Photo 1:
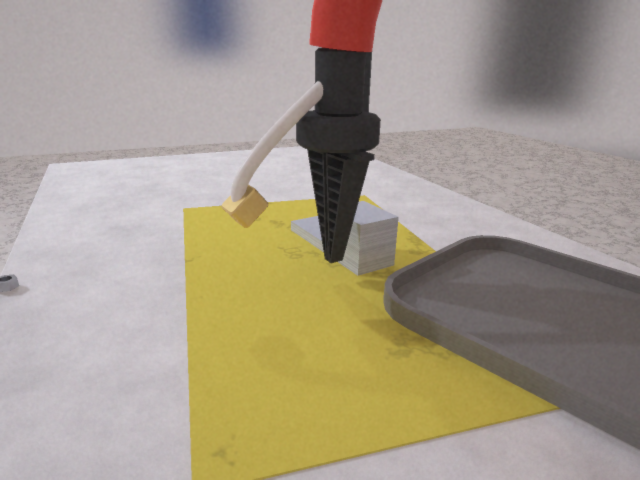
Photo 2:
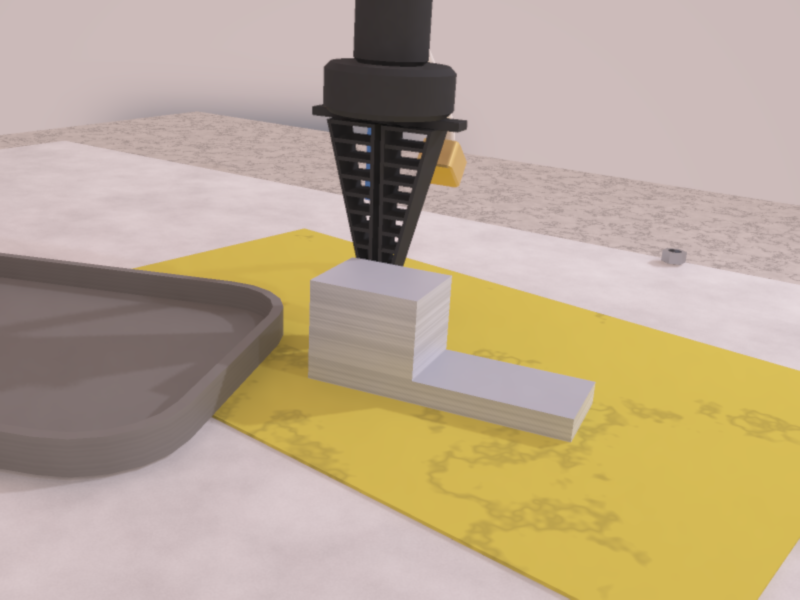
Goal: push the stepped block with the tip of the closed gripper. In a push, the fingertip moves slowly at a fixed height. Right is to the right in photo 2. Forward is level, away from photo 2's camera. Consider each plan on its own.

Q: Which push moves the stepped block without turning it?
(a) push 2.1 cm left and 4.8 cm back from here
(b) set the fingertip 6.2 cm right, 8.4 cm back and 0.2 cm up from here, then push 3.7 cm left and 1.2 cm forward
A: (b)

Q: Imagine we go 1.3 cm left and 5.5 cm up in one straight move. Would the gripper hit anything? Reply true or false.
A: false

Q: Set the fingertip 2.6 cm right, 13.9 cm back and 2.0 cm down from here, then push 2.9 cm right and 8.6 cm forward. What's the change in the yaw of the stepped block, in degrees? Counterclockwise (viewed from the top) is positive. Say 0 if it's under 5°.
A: 42

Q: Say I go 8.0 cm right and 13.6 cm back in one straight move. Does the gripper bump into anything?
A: Yes.

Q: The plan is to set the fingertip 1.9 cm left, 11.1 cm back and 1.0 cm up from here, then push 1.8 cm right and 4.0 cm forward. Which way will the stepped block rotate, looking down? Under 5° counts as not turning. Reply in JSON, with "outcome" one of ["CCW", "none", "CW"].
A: {"outcome": "CW"}

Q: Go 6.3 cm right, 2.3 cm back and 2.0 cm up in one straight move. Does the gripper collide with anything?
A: No.

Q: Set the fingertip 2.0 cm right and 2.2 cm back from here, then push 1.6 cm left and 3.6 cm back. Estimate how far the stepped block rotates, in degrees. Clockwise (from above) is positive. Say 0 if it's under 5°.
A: -9

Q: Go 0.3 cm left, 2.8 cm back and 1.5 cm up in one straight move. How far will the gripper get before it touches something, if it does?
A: About 2.4 cm

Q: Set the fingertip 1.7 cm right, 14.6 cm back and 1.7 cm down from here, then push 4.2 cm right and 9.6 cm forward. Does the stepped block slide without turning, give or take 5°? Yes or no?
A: No

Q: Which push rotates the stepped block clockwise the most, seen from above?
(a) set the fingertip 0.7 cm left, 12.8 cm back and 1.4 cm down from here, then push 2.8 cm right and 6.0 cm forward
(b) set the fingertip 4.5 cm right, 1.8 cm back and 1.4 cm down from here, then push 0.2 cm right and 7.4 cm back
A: (b)
